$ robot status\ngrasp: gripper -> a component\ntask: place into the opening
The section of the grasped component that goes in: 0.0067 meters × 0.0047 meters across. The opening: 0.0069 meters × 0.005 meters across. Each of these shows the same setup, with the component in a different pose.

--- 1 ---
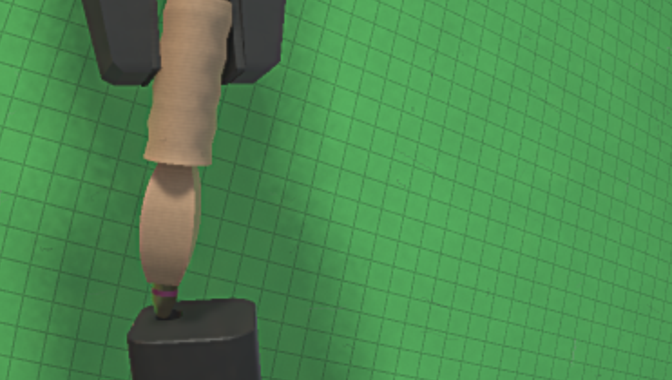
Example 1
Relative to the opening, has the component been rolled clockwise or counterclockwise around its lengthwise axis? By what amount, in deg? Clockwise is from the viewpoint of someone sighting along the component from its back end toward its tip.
0 degrees

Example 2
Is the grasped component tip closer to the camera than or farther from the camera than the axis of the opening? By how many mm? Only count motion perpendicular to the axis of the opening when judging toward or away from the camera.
Closer, 4.0 mm

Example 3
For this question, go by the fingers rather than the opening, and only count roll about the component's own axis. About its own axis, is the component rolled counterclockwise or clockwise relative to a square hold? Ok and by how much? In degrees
Clockwise, 25 degrees
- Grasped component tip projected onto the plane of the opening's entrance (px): [163, 321]
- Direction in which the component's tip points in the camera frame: [-0.15, 0.97, 0.19]

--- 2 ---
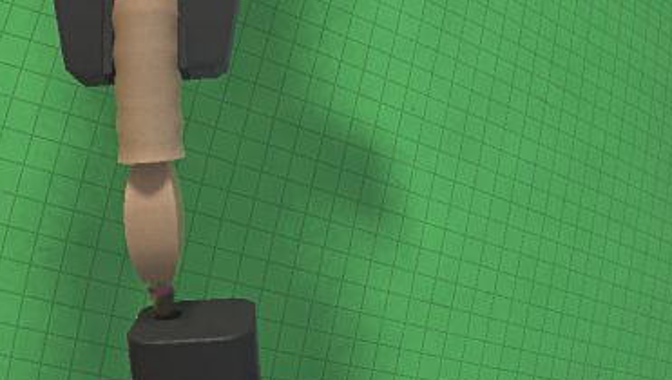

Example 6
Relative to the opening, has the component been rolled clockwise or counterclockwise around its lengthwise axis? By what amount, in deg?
Counterclockwise, 1 degree

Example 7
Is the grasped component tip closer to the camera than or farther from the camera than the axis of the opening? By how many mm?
Closer, 2.3 mm

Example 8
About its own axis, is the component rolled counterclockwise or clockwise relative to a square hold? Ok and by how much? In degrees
0 degrees

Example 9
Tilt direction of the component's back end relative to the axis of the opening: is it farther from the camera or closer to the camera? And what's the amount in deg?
0 degrees
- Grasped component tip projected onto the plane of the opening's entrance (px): [164, 318]
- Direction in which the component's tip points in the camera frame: [0.02, 0.97, 0.23]

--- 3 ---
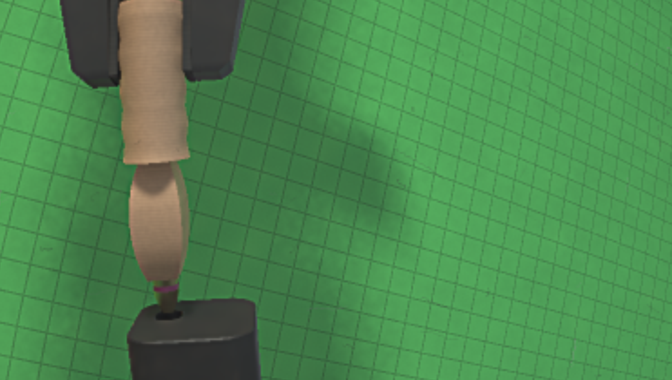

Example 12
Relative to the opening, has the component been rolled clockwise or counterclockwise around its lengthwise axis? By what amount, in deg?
0 degrees

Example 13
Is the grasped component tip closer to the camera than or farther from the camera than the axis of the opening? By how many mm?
0.0 mm

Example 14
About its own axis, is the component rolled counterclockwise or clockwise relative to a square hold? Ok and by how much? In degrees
0 degrees

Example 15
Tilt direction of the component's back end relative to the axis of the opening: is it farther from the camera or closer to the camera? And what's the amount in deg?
0 degrees
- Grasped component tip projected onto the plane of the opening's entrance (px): [169, 315]
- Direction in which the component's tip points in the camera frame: [0.02, 0.97, 0.23]

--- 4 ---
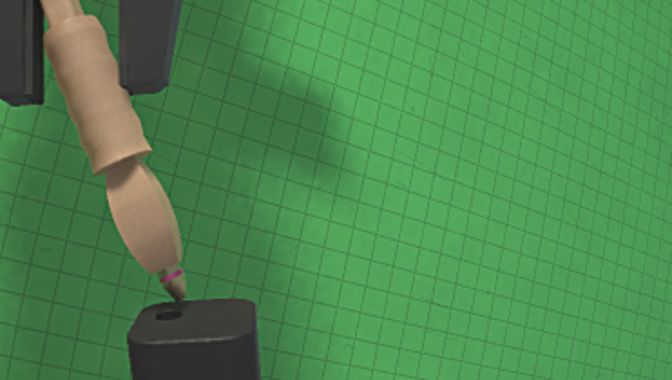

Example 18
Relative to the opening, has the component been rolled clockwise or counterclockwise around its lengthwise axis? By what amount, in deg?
Counterclockwise, 2 degrees

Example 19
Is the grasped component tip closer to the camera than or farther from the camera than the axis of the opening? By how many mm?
Farther, 3.3 mm

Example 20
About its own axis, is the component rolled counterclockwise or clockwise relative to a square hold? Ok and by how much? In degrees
Clockwise, 1 degree

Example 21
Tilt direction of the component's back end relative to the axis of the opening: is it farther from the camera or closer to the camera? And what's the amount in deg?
Farther, 9 degrees
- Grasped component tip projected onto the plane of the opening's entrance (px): [182, 309]
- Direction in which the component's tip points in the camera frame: [0.38, 0.91, 0.18]

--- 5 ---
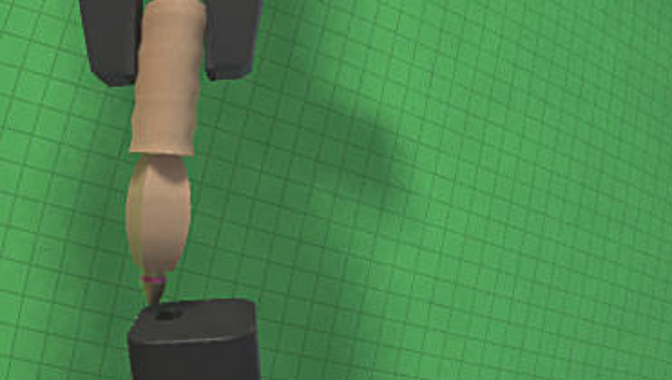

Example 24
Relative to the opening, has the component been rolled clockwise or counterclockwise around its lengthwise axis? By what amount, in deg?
Counterclockwise, 23 degrees

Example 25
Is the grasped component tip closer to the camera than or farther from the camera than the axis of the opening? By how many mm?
Farther, 3.3 mm

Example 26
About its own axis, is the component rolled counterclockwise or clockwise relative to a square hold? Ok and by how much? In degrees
Counterclockwise, 23 degrees

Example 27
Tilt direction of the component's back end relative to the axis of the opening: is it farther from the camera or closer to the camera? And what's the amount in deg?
Farther, 5 degrees
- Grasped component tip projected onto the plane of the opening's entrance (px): [153, 312]
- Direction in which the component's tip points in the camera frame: [-0.09, 0.99, 0.10]

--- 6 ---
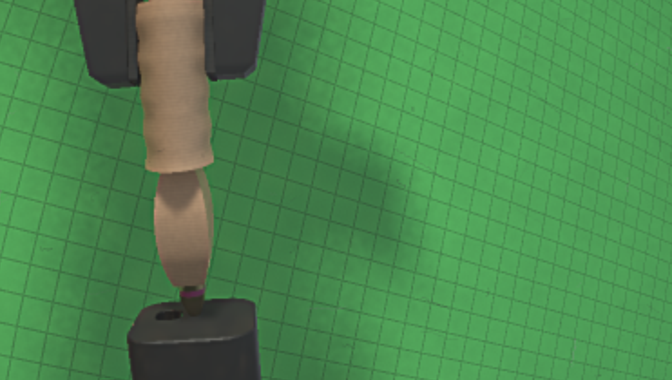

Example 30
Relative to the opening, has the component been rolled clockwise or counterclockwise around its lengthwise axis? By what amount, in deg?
0 degrees

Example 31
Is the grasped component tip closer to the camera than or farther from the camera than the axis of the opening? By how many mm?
Closer, 1.6 mm

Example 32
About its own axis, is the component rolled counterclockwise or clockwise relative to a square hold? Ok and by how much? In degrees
0 degrees

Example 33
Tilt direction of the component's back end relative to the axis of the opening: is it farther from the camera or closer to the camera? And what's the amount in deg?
Closer, 5 degrees
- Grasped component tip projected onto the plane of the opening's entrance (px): [195, 314]
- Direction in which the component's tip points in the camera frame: [0.02, 0.95, 0.32]

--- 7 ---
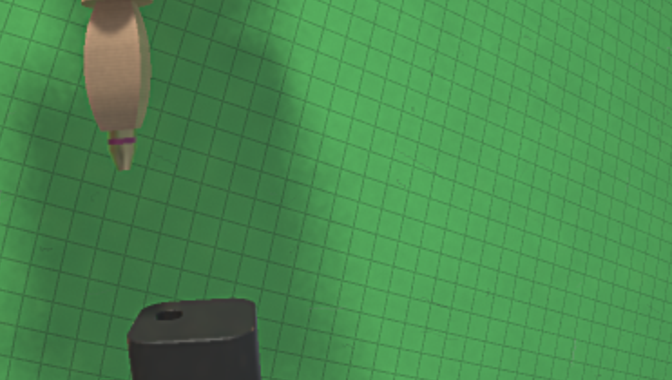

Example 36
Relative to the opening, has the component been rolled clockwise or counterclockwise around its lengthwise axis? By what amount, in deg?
Counterclockwise, 1 degree

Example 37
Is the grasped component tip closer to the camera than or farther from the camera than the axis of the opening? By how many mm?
Closer, 8.5 mm

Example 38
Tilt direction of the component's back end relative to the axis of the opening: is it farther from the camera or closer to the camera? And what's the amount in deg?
0 degrees
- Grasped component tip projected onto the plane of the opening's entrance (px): [138, 331]
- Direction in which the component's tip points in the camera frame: [0.02, 0.97, 0.23]

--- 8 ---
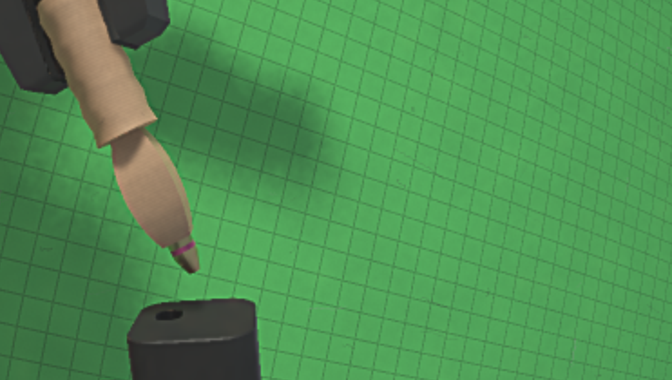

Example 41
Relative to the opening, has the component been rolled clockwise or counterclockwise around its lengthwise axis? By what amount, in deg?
Counterclockwise, 3 degrees

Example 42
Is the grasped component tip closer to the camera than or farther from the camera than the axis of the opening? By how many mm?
Farther, 0.2 mm

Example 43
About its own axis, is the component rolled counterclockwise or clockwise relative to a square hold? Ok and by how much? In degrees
Counterclockwise, 17 degrees
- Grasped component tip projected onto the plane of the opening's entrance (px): [198, 312]
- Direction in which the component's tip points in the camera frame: [0.40, 0.88, 0.27]
